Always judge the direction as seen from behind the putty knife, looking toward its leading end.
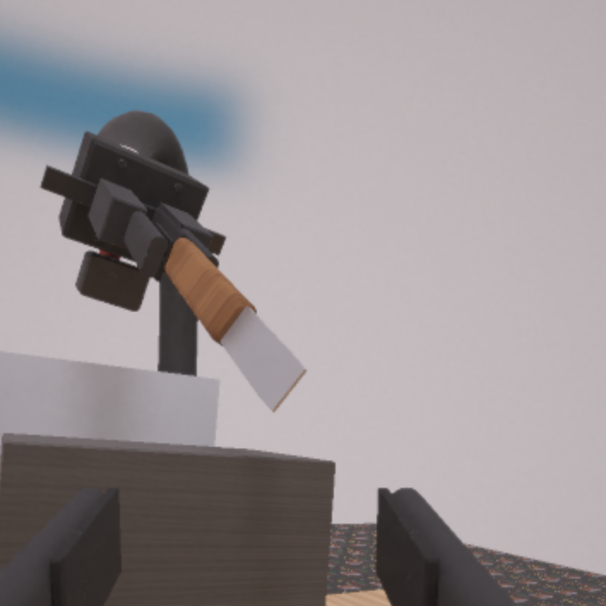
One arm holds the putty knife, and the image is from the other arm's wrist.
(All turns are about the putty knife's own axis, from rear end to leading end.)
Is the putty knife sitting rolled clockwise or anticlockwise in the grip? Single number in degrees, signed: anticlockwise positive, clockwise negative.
15
